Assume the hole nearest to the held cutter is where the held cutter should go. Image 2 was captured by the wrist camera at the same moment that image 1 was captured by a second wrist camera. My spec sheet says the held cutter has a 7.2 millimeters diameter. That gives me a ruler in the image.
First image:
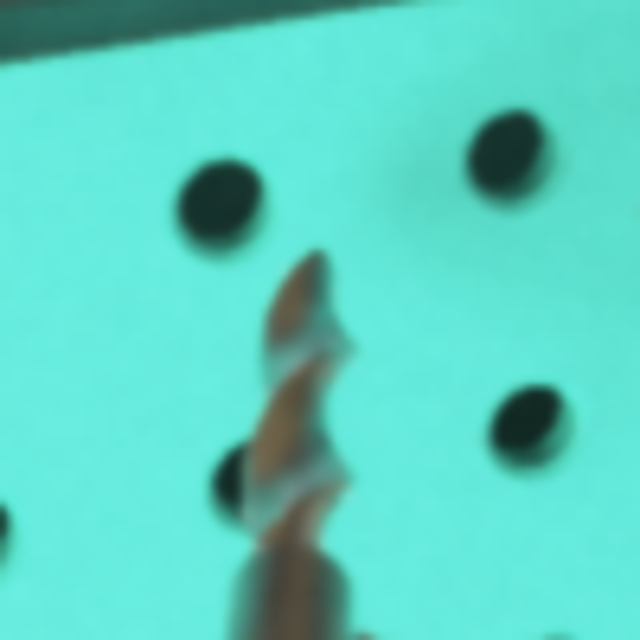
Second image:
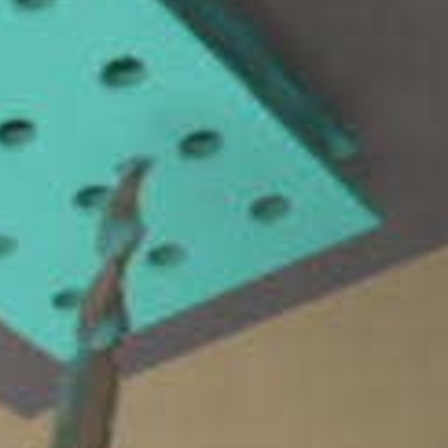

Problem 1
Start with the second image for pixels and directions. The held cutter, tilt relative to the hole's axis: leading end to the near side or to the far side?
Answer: far side

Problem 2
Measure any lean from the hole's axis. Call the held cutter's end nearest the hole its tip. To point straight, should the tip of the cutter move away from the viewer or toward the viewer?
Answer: toward

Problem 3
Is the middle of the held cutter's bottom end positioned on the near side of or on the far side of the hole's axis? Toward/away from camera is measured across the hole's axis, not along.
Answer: far side

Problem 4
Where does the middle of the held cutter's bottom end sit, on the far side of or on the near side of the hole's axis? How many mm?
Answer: 3.5 mm to the far side

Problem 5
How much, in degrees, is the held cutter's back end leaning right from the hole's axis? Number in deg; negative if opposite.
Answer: -12.0
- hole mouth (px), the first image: (227, 208)
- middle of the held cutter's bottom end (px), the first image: (313, 292)
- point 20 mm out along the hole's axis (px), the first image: (285, 286)
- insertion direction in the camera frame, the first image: [-0.24, -0.30, 0.92]
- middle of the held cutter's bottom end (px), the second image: (134, 164)
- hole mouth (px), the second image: (125, 76)
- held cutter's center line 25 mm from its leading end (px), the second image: (112, 278)
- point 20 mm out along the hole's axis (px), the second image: (138, 168)
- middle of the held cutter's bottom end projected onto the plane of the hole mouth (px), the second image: (124, 90)
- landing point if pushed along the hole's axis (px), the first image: (264, 228)
